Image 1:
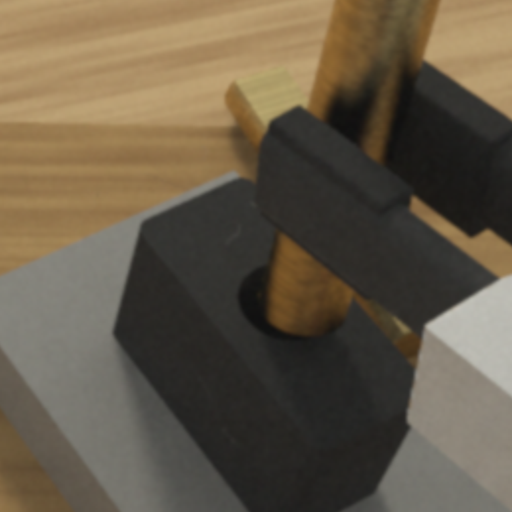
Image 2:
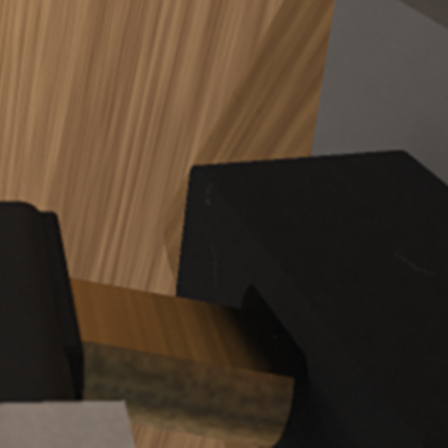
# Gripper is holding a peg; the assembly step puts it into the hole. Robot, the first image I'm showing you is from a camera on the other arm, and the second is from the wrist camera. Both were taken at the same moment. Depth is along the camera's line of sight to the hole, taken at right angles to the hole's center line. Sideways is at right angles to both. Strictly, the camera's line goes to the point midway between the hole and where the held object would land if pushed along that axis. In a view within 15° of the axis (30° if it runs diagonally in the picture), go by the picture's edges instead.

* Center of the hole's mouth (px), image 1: (285, 301)
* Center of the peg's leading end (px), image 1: (301, 310)
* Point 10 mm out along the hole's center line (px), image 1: (298, 269)
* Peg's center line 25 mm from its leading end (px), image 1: (332, 198)
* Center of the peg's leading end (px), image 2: (271, 376)
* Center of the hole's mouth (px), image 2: (272, 352)
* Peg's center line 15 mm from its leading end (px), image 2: (152, 355)
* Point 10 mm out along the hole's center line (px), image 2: (198, 361)
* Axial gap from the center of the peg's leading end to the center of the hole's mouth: 2.2 mm
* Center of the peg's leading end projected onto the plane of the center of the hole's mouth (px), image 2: (287, 374)
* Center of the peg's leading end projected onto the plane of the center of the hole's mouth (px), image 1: (298, 316)
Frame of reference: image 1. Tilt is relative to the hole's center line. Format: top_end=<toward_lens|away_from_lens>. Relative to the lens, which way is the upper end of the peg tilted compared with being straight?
top_end=away_from_lens
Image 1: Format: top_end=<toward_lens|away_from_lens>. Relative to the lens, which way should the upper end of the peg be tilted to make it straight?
top_end=toward_lens
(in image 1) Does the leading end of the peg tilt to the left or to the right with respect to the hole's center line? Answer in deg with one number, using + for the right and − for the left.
5
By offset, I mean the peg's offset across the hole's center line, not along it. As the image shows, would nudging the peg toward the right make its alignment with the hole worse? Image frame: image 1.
Yes
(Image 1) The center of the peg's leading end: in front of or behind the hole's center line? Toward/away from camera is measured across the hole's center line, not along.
In front
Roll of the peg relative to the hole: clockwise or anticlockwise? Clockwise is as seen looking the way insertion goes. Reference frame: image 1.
Anticlockwise
